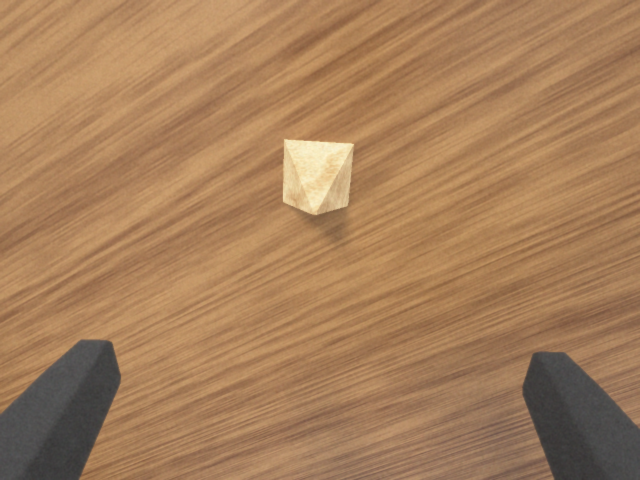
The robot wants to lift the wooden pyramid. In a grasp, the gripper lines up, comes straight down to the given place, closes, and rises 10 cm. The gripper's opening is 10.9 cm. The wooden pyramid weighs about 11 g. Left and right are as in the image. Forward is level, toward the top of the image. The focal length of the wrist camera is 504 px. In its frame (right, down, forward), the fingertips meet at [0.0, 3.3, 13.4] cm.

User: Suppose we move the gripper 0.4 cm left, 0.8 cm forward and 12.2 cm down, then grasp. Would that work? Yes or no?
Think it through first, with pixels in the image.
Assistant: Open fingertips: [201, 158] and [435, 163]
Their height above the table: 2.5 cm
Way in: clear.
Between the pads: nothing. They close 0.1 cm to the side of it.
Answer: No

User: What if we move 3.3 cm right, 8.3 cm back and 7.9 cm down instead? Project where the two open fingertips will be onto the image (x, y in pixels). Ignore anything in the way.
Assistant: [280, 369] and [505, 375]

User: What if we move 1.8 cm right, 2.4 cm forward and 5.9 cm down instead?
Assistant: [216, 185] and [537, 193]
